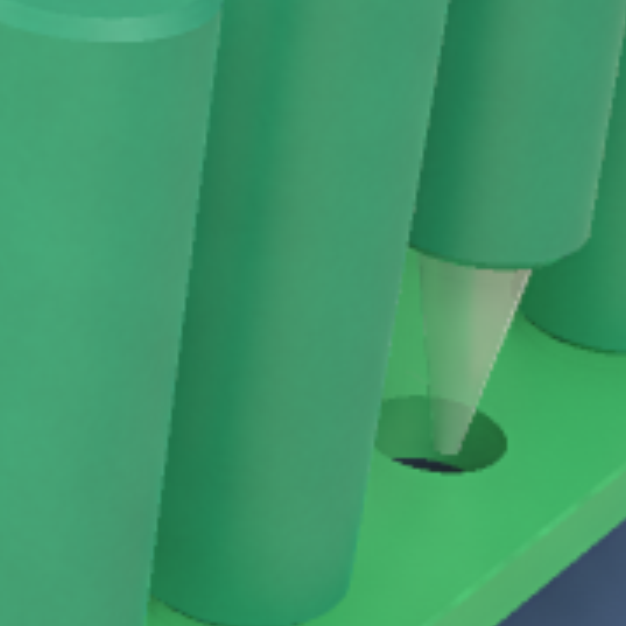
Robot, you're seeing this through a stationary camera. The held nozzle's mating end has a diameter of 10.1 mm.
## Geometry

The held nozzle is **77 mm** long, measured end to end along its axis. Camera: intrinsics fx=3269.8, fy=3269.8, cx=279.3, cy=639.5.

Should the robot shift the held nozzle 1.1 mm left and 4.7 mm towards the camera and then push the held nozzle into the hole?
No. That move goes the wrong way. Swing the held nozzle's rear end 2° towards the camera, pivoting on its tip. Move the held nozzle 1.1 mm left and 4.7 mm away from the camera. Then push it straight in.
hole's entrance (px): (434, 434)
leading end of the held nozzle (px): (445, 448)
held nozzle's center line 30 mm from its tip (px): (498, 100)
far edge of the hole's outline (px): (441, 398)
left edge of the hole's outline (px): (362, 421)
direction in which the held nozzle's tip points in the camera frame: [-0.11, 0.84, 0.53]
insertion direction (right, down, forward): [-0.13, 0.82, 0.57]
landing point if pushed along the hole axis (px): (442, 465)
